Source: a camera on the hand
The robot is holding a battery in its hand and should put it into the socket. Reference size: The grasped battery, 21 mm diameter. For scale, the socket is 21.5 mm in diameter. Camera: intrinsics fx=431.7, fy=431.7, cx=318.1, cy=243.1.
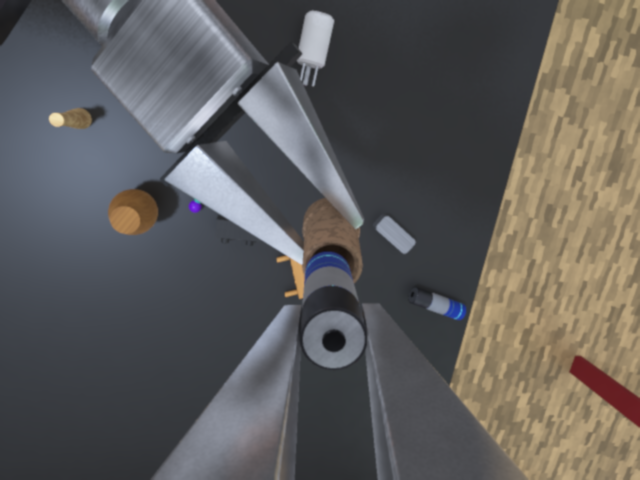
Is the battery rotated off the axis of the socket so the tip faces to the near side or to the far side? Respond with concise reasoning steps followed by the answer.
Tip at [327, 273]
50 mm back along its center line: [331, 314]
If it were straight, that would be at [328, 346]
The difference has a component of 28.2 px to the near side
At about 2.22 px/mm, that's 28.2 / 2.22 = 12.7 mm
Its rear end leans asin(12.7 / 50) = 15° that way, so its tip points to the far side
Answer: Far side

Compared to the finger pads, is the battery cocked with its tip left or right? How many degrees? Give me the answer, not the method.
Left, 2°

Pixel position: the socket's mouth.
[332, 266]

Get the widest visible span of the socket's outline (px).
45 px

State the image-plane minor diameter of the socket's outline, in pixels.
39 px

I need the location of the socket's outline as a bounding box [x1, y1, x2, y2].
[309, 246, 354, 285]

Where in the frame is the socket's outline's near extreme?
[331, 246]

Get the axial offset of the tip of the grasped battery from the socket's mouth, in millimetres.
4.7 mm

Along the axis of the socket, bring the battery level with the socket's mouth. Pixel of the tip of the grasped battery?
[327, 268]

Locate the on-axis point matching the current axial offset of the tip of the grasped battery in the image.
[332, 271]
